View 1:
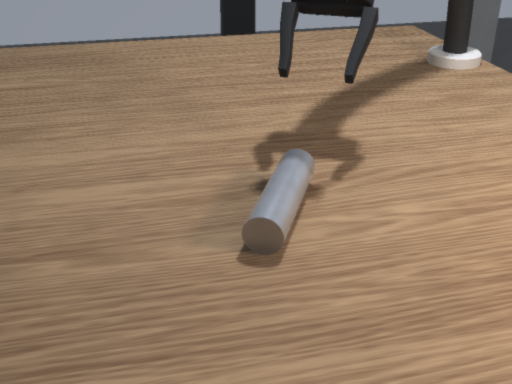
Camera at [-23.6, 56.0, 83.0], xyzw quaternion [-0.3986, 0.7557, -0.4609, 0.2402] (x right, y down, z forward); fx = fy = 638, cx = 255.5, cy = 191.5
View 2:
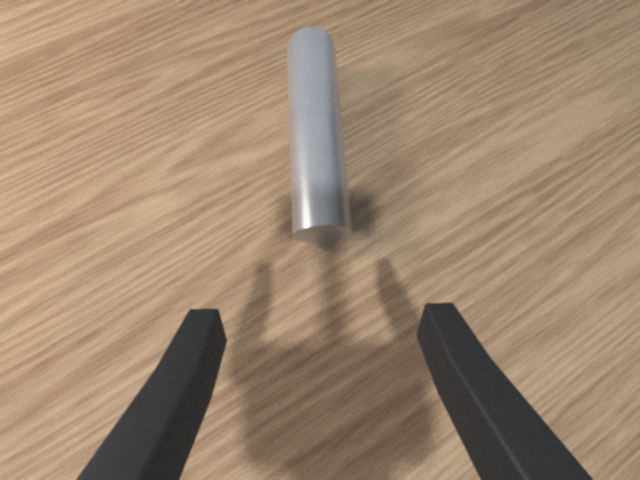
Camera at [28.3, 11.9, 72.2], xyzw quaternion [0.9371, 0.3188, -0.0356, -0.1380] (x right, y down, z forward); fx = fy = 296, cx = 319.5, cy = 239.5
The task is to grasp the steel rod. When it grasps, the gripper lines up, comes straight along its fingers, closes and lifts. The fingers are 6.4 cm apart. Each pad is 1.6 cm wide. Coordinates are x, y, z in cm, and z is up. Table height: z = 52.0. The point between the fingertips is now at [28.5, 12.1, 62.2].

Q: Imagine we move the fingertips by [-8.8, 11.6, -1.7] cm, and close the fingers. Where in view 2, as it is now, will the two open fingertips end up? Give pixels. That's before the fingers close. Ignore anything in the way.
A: [260, 33] and [383, 33]

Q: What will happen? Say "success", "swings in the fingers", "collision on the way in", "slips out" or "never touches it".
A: never touches it

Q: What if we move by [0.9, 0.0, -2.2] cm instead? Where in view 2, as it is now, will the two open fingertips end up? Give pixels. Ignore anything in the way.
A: [257, 340] and [419, 336]

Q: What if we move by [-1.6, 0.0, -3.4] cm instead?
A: [219, 304] and [364, 300]
